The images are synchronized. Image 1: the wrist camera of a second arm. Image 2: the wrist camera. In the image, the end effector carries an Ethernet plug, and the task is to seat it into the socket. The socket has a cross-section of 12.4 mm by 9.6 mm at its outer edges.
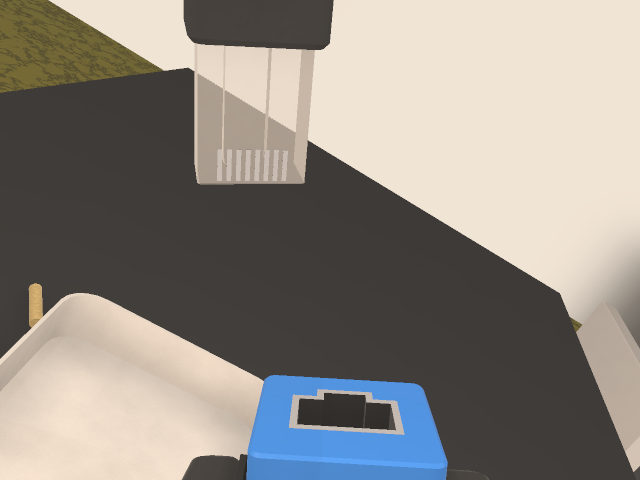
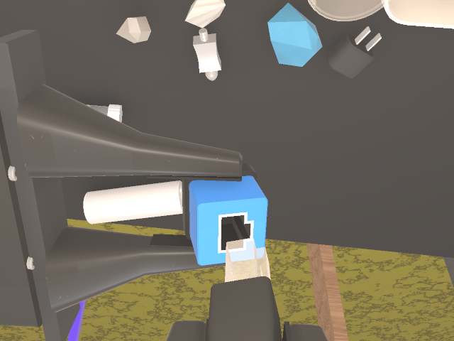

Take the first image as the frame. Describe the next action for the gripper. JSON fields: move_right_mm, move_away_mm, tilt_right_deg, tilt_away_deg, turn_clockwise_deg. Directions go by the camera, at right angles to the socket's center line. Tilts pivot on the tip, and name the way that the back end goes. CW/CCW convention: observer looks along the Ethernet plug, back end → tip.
{"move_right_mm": 13.3, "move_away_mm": 4.4, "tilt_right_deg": -2, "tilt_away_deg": 14, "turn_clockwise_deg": 14}
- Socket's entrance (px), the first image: (345, 413)
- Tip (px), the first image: (248, 174)
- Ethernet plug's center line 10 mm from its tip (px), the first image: (251, 85)
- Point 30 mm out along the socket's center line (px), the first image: (362, 183)
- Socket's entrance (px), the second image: (232, 232)
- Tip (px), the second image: (244, 258)
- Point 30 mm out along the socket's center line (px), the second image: (259, 295)
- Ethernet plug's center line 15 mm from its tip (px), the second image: (245, 302)
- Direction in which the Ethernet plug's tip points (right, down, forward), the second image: [0.02, -0.46, 0.89]
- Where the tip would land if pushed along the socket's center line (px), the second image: (218, 197)
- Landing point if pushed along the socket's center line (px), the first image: (239, 425)
